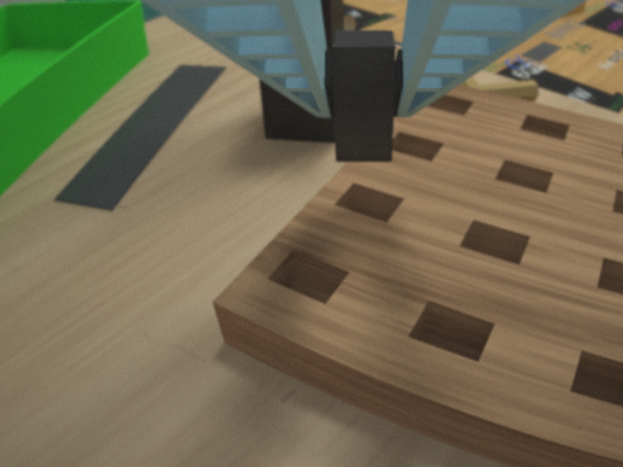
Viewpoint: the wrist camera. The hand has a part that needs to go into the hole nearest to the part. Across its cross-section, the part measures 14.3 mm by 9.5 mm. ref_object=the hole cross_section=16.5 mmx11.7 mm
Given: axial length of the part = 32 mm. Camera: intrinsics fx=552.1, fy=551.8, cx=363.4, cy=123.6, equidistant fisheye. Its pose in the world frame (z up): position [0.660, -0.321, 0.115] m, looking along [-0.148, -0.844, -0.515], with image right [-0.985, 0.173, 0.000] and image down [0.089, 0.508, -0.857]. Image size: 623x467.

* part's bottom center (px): [363, 152]
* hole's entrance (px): [369, 201]
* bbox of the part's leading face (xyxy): [337, 143, 390, 162]
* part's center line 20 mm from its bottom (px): [363, 83]
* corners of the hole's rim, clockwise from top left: [353, 182], [404, 198], [386, 222], [333, 204]
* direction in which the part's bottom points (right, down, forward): [0.00, 0.86, 0.52]
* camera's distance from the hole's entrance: 15.6 cm
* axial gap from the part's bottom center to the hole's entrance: 18 mm
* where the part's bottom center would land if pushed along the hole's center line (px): [363, 207]
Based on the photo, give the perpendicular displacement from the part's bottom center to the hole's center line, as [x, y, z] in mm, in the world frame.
[-2.0, -2.1, 0.0]
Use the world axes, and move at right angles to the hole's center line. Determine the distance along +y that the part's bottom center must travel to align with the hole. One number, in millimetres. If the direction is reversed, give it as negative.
-2
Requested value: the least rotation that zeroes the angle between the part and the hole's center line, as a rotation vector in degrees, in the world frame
[0, 0, 0]
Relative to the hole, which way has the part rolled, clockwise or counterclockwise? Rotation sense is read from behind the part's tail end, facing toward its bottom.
counterclockwise
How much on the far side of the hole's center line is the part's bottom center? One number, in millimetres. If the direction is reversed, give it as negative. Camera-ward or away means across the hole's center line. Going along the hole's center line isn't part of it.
-2
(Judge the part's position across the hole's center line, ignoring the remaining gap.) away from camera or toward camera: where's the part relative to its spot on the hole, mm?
toward camera, 2 mm
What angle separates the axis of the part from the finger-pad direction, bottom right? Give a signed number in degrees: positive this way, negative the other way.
0
